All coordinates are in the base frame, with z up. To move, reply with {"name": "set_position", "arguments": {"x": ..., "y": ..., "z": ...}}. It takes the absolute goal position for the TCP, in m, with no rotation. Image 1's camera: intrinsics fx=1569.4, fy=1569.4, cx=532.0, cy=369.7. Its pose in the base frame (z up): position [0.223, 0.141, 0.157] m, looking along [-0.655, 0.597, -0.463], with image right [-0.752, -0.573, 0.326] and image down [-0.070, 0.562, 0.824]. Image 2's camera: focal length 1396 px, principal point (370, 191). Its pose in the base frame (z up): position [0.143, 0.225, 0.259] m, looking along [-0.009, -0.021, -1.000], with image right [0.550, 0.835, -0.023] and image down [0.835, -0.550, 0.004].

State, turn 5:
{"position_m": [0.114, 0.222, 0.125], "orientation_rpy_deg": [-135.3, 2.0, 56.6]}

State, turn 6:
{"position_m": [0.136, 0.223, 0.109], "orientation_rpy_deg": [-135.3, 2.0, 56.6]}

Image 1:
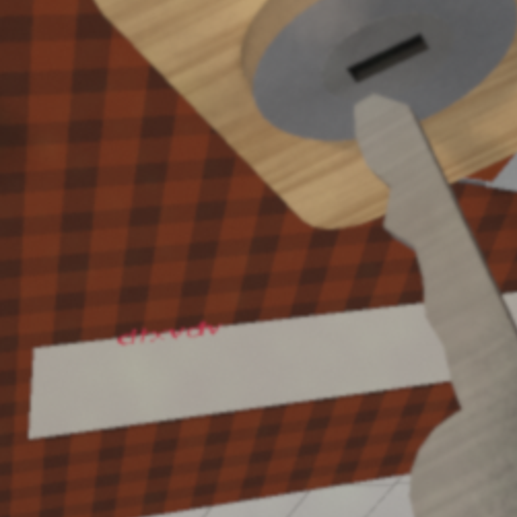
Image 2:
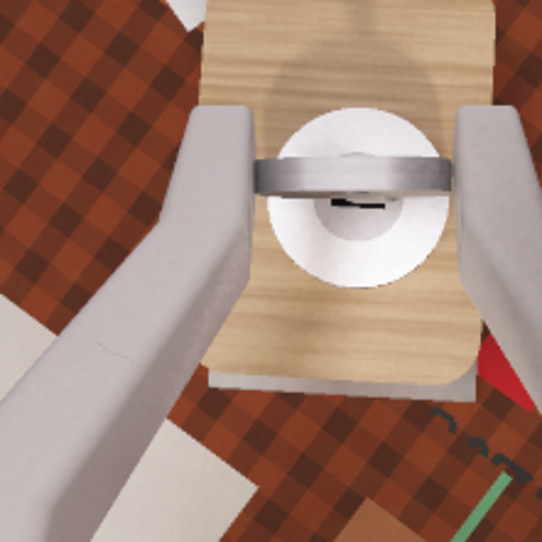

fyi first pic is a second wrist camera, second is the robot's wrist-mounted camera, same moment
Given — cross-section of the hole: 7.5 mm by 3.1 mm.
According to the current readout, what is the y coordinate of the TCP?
0.223 m
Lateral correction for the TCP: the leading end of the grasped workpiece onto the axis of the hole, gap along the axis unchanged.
{"name": "set_position", "arguments": {"x": 0.134, "y": 0.220, "z": 0.109}}
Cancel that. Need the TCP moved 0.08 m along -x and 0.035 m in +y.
{"name": "set_position", "arguments": {"x": 0.056, "y": 0.258, "z": 0.109}}
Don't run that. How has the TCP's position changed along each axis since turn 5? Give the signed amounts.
[0.022, 0.001, -0.016]
